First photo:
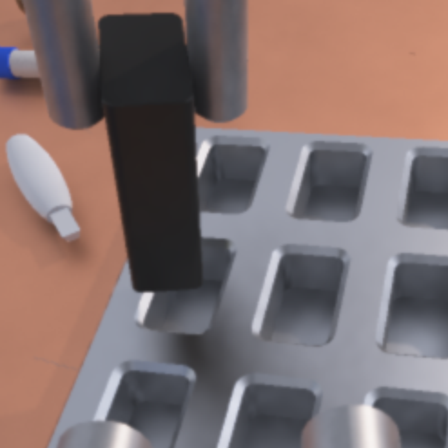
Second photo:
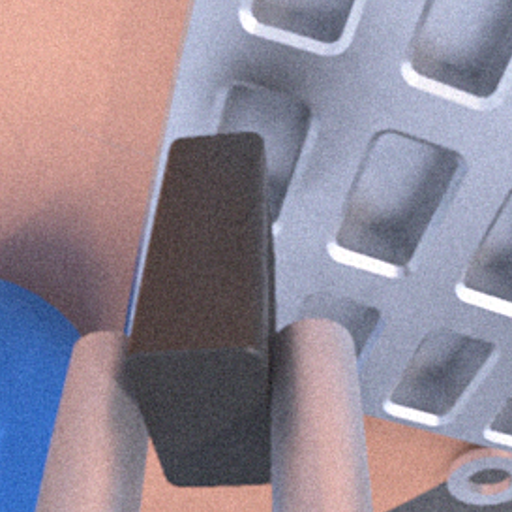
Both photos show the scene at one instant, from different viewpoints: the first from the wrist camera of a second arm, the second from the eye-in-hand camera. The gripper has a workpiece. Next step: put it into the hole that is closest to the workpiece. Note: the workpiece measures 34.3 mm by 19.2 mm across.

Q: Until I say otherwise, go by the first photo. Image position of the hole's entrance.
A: (187, 282)

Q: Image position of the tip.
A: (164, 246)

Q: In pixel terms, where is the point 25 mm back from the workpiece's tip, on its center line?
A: (156, 176)

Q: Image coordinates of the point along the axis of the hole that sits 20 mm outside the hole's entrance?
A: (173, 232)

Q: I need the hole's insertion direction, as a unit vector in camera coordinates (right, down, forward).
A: [0.07, 0.57, 0.82]

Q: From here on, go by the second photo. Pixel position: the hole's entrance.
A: (252, 163)

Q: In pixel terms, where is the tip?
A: (225, 203)

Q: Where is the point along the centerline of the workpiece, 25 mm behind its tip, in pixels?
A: (219, 281)

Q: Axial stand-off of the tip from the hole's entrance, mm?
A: 16.0 mm

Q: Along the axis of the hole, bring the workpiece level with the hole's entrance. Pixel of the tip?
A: (237, 166)

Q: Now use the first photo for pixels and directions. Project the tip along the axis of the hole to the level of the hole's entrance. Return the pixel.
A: (175, 285)

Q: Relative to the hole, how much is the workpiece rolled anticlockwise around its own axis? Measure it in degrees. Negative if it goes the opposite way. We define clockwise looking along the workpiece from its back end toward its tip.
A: +20

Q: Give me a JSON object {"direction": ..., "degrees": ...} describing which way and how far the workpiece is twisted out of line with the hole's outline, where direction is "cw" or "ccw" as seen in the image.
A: {"direction": "ccw", "degrees": 20}

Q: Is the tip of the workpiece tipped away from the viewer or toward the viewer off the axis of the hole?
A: away

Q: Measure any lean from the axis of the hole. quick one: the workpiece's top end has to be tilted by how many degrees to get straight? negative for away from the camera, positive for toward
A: -3°

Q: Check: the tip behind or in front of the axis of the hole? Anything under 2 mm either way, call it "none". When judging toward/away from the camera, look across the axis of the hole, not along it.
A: none

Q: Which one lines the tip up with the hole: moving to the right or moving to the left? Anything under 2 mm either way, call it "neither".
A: right

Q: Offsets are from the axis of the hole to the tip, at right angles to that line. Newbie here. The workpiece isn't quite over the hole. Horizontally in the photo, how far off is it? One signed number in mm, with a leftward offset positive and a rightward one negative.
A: +3.6 mm
